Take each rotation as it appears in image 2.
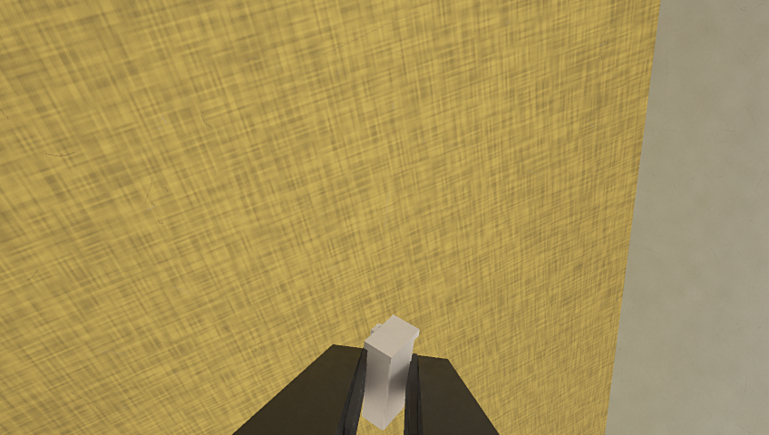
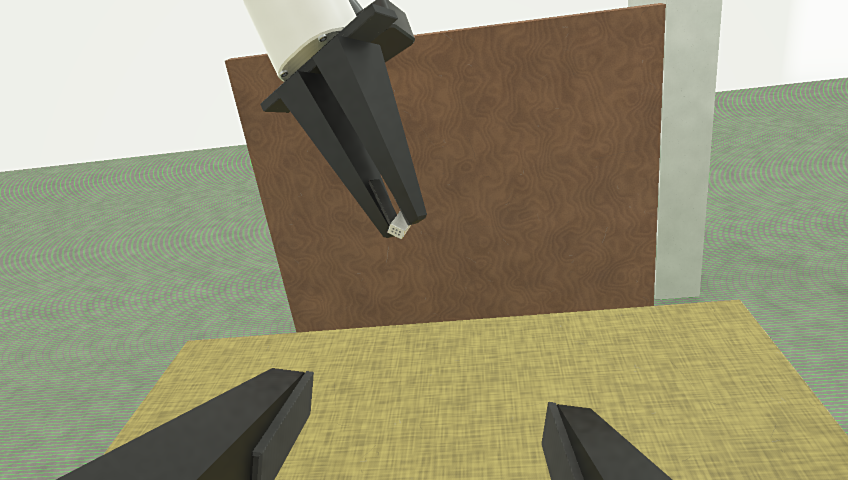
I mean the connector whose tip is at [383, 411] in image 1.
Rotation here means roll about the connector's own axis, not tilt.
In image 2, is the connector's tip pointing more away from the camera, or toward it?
toward
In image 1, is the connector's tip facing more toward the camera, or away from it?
away
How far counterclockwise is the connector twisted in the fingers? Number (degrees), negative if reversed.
31
